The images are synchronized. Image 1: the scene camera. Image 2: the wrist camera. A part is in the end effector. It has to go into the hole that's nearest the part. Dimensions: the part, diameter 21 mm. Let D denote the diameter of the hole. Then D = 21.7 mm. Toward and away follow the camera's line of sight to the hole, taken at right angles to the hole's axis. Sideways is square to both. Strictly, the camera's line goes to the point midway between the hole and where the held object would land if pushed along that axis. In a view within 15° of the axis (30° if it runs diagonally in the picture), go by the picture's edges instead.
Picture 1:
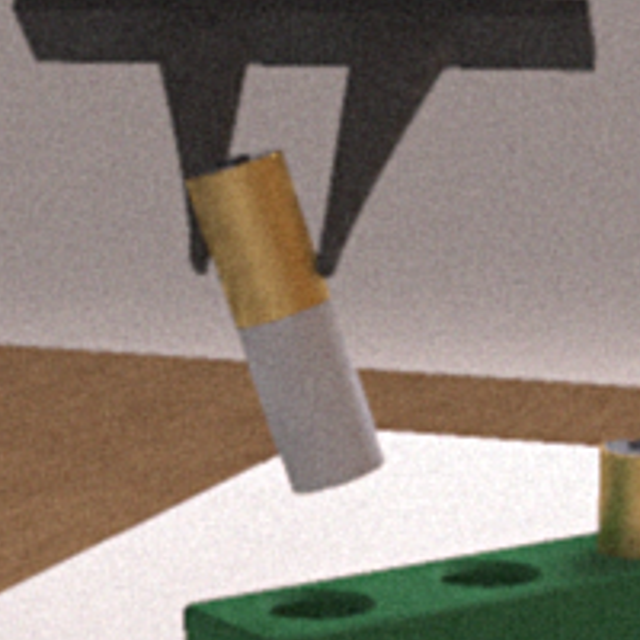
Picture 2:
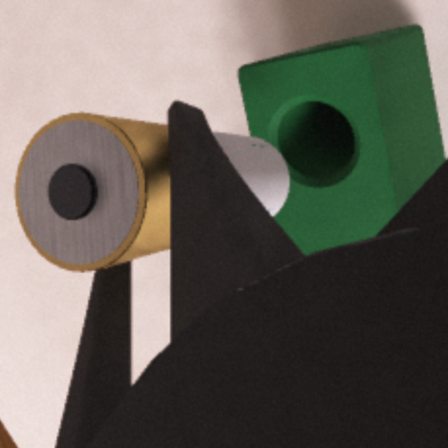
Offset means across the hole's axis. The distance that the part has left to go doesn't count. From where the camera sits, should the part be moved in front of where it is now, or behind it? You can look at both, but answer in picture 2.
in front
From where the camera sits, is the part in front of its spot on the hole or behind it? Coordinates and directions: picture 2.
behind
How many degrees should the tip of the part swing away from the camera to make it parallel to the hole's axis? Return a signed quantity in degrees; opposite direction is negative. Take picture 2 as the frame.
-16
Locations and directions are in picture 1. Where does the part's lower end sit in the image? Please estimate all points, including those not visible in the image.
(339, 478)
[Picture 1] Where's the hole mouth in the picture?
(317, 604)
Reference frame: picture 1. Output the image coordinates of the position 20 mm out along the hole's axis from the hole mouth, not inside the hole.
(316, 513)
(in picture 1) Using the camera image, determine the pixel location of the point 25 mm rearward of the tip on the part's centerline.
(302, 367)
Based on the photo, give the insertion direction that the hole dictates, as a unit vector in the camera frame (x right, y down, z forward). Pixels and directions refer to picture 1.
[0.00, 0.98, 0.21]
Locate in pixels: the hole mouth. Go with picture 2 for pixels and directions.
(312, 141)
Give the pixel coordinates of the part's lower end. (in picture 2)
(245, 180)
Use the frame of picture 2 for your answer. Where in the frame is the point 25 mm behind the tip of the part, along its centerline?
(205, 183)
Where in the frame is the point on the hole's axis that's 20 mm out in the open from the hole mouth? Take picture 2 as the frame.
(281, 160)
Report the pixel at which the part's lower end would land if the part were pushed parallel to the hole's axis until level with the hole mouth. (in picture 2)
(293, 151)
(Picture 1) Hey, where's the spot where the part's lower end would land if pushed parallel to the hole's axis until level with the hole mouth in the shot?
(340, 608)
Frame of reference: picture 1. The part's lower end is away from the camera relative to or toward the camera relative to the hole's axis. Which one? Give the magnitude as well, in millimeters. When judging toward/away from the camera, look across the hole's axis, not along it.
4 mm toward
